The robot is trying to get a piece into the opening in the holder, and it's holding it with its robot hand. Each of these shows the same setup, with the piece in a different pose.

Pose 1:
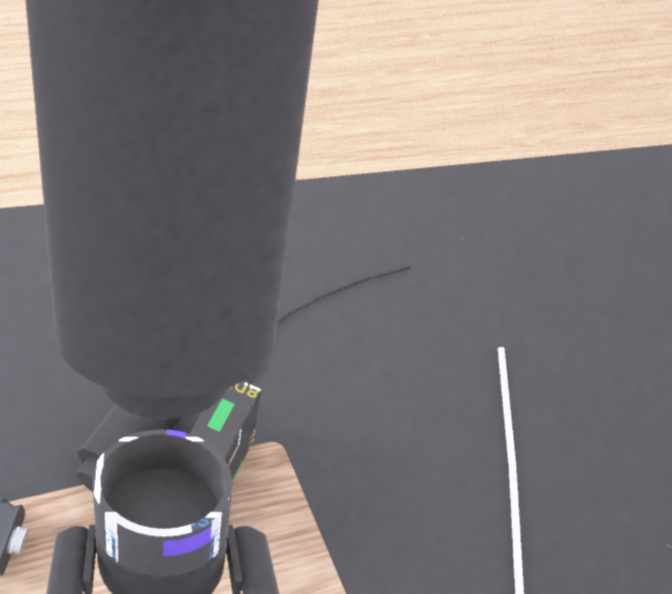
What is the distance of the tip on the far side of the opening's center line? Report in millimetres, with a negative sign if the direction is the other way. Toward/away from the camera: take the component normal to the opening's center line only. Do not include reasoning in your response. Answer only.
0

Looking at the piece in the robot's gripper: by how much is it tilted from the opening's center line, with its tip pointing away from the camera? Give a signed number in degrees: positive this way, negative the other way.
0
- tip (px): (164, 377)

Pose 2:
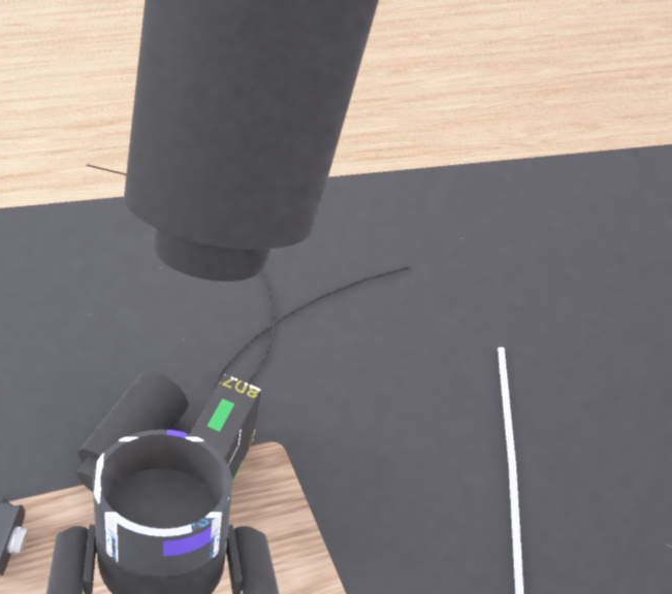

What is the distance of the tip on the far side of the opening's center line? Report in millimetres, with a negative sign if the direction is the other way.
24

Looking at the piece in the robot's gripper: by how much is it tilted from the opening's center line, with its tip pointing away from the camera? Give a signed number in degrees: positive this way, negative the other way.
0
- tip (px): (208, 254)

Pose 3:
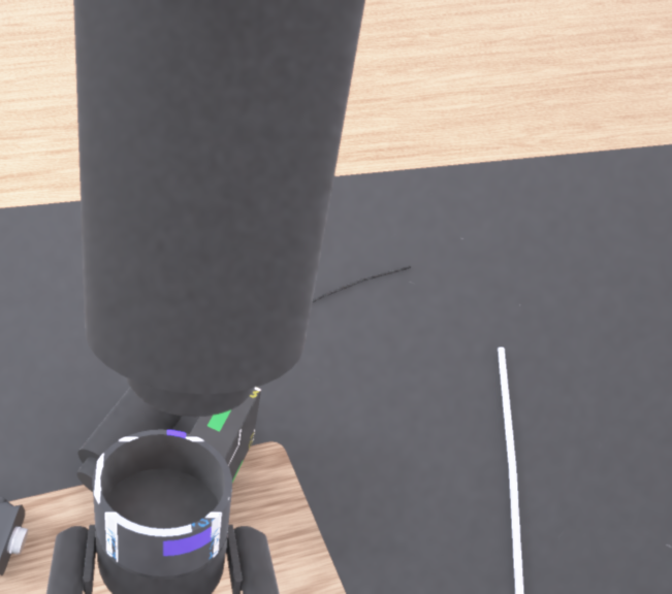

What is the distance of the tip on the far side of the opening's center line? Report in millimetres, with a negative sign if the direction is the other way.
0

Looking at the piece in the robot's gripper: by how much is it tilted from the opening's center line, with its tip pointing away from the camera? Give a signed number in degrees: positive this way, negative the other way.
-1
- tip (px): (190, 375)

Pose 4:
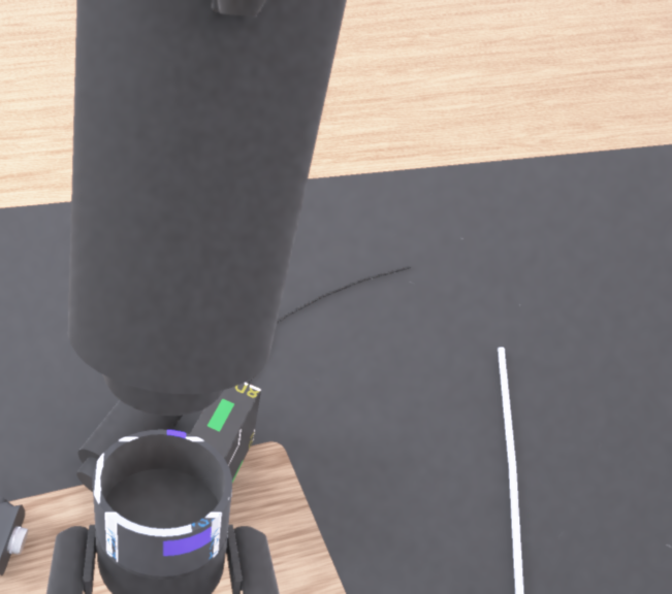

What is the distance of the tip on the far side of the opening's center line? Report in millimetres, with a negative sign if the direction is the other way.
6

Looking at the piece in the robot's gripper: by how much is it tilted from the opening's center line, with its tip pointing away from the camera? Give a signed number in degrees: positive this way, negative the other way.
-2
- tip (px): (163, 378)
